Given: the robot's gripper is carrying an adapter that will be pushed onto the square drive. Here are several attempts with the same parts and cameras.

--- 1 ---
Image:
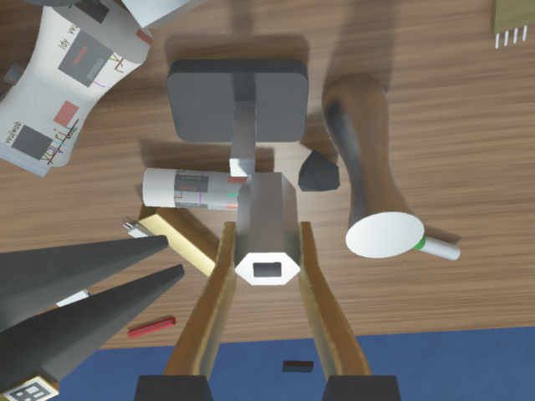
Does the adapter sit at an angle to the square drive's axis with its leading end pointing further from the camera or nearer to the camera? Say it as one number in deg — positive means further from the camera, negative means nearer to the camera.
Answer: 0

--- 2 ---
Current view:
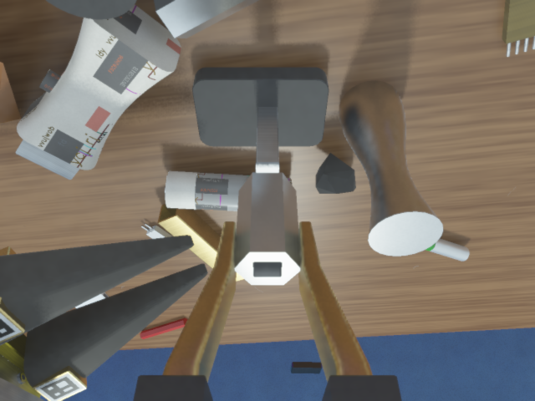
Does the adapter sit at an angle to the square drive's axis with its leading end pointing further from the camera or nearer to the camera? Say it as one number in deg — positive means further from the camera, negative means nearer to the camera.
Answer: 0

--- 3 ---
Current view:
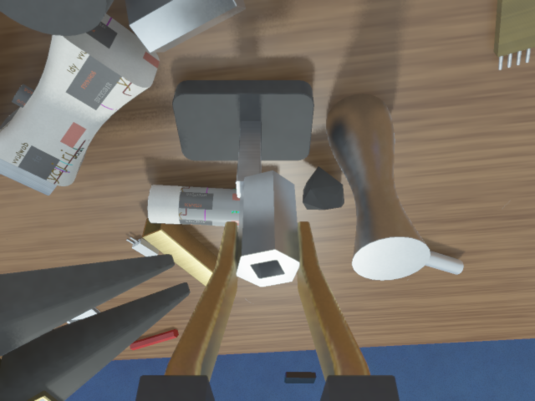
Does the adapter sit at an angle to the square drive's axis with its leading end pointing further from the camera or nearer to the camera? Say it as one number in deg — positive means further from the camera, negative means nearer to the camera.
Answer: 0

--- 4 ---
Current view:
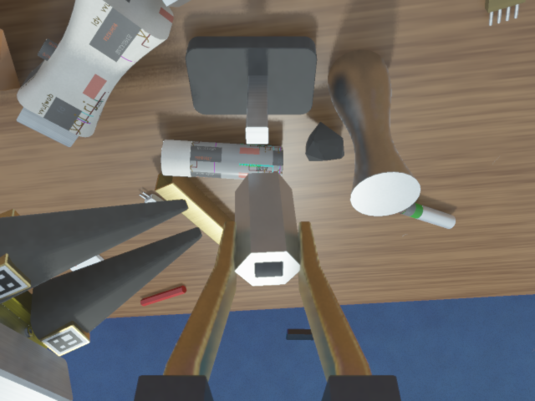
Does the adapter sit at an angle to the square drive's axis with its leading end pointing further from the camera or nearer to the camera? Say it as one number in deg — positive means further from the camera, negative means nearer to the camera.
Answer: 3

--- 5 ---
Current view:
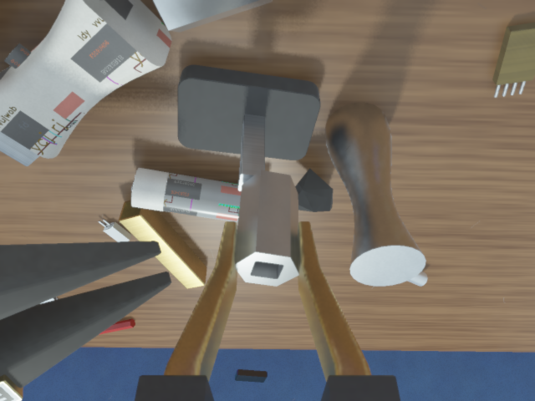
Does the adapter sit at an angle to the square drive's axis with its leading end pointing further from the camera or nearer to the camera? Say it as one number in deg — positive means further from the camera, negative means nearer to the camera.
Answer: -2

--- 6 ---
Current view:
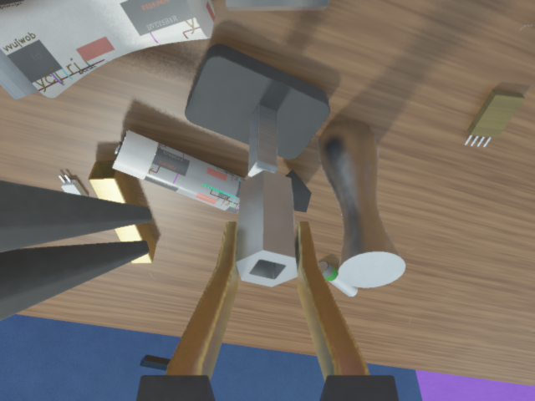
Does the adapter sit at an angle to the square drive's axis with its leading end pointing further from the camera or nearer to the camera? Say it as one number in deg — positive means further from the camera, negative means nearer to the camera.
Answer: 0
